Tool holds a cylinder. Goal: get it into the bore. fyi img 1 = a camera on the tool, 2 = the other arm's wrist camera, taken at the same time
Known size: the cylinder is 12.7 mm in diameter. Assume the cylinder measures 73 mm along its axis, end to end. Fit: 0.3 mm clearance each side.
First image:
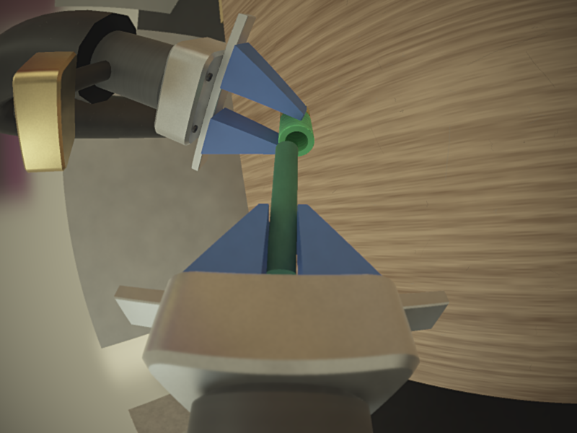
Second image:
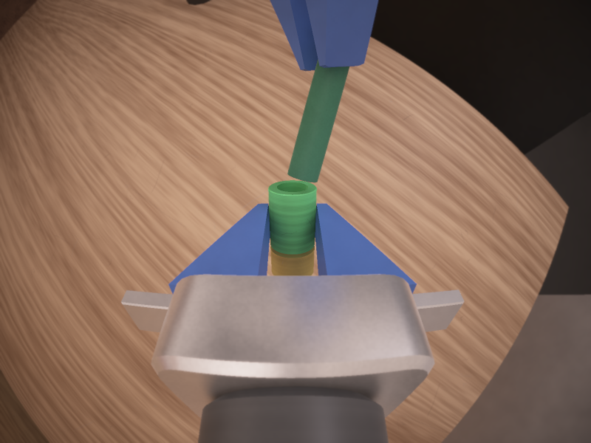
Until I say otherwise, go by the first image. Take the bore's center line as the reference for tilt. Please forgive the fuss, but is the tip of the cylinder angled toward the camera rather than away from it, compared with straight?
Yes
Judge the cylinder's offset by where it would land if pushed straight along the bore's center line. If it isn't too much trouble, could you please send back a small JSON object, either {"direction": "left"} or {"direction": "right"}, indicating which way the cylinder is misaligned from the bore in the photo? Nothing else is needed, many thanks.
{"direction": "left"}
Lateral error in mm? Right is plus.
-5.7 mm
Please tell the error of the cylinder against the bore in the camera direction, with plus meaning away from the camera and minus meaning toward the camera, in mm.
+1.8 mm
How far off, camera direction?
1.8 mm too far from the camera.
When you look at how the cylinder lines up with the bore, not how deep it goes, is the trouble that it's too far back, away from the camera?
Yes
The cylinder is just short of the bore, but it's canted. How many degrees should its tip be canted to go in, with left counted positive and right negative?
+2°
